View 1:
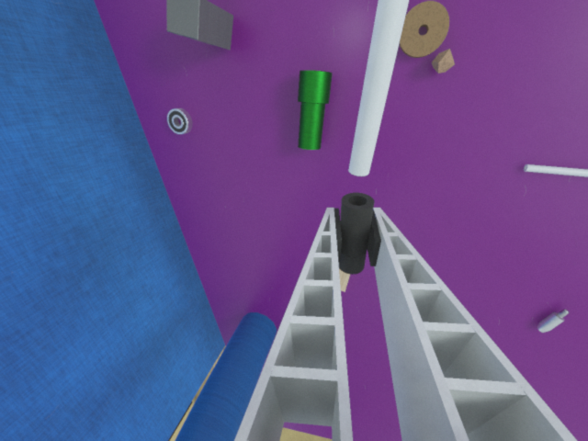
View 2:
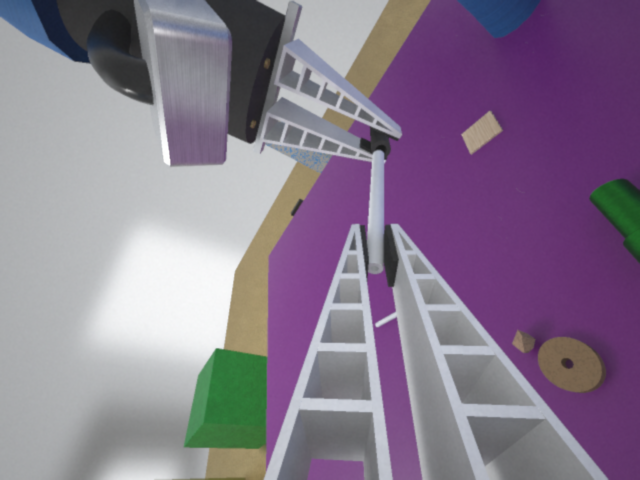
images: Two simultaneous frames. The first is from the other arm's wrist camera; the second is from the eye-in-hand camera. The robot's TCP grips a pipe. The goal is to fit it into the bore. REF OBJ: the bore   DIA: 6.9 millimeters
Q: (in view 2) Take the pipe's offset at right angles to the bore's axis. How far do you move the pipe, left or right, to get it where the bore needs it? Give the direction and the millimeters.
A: 1.9 mm right

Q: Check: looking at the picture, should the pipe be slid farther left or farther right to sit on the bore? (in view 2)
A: Farther right

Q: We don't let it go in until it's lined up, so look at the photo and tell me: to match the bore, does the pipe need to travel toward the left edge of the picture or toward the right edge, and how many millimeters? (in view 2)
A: Toward the right edge, 1.9 mm

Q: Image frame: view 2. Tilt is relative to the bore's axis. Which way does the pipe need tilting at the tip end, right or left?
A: Left

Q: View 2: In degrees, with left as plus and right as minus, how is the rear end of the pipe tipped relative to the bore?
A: +4°

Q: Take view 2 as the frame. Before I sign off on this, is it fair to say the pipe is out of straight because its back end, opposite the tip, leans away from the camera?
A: Yes

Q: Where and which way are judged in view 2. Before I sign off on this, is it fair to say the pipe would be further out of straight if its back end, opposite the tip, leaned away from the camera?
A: Yes

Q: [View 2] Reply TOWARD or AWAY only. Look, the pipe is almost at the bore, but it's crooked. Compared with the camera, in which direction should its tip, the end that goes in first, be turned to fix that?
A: AWAY

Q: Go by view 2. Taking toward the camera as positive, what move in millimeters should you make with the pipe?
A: -3.0 mm
